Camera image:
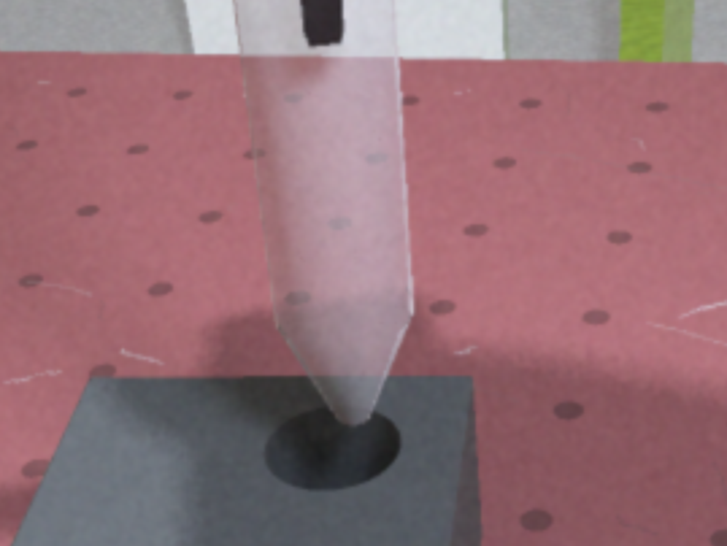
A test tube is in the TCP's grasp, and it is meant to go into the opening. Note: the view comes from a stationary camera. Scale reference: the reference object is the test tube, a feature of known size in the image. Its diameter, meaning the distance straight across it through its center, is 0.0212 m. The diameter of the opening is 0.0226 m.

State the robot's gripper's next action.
Shift the test tube 4.1 mm left and 0.6 mm towards the camera. Then push it straight in.
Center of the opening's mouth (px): (332, 446)
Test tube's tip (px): (353, 415)
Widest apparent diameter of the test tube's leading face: 33 px
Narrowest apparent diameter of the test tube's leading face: 19 px
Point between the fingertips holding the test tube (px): (318, 4)
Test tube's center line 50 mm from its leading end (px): (325, 116)
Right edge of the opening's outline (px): (400, 437)
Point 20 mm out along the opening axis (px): (317, 343)
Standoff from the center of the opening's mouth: 5.1 mm
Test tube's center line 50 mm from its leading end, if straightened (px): (315, 121)
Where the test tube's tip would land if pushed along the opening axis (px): (356, 441)
